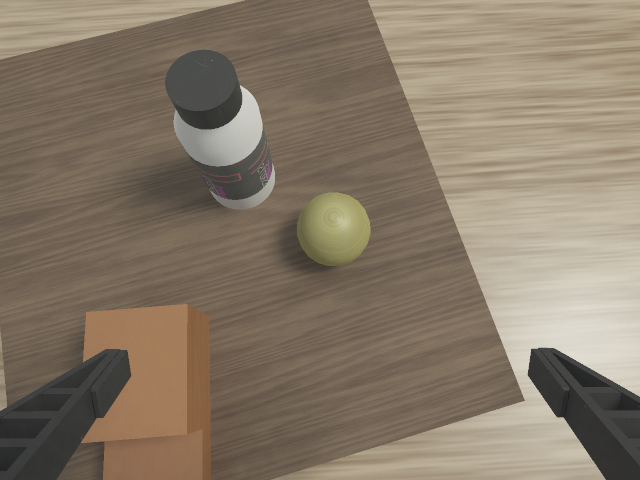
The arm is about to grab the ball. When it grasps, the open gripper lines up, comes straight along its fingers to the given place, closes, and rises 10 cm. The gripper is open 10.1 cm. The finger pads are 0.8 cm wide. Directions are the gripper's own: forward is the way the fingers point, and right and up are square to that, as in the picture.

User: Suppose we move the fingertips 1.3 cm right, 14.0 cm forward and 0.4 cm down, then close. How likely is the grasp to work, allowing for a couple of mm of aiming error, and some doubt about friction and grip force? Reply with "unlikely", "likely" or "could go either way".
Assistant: likely

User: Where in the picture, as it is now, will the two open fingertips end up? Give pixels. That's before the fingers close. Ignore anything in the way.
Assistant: [258, 225] and [446, 223]

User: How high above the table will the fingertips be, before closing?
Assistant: 1.0 cm

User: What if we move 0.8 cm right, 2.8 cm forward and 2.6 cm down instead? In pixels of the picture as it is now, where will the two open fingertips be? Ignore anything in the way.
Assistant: [198, 384] and [509, 383]
